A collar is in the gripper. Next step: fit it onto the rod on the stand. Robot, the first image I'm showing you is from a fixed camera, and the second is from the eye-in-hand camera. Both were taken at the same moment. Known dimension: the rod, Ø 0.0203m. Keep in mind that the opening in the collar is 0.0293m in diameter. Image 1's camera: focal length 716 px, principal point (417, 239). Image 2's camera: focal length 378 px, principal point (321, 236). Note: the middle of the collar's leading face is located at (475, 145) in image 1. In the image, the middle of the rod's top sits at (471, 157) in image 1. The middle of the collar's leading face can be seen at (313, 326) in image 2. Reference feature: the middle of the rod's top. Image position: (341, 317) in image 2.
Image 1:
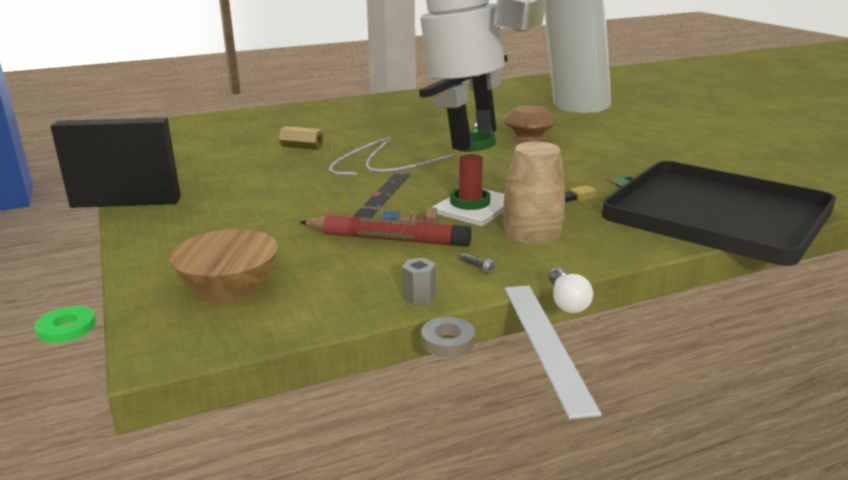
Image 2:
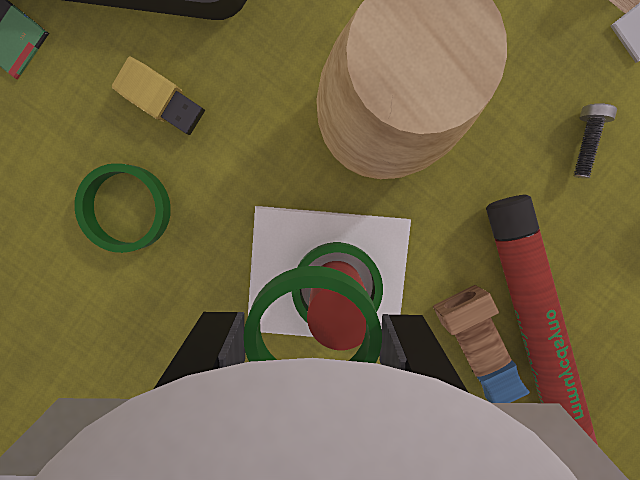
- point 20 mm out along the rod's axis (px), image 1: (471, 135)
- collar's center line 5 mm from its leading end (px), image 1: (475, 140)
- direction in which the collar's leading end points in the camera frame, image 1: [0.15, 0.92, 0.37]
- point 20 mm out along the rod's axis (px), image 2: (344, 343)
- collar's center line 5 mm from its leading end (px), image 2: (313, 335)
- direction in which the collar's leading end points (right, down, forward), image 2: [-0.01, -0.25, 0.97]
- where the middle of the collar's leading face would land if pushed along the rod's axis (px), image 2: (314, 316)
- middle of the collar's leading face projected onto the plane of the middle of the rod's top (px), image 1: (475, 155)

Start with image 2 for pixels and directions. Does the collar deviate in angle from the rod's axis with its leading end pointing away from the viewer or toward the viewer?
toward

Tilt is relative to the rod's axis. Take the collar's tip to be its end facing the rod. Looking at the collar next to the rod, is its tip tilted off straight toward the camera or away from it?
Its tip is tilted off toward the camera.

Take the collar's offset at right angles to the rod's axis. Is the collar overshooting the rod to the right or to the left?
left

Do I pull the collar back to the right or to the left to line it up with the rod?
right

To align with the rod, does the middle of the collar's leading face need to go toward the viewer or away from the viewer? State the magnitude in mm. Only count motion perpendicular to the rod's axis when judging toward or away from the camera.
0.5 mm away
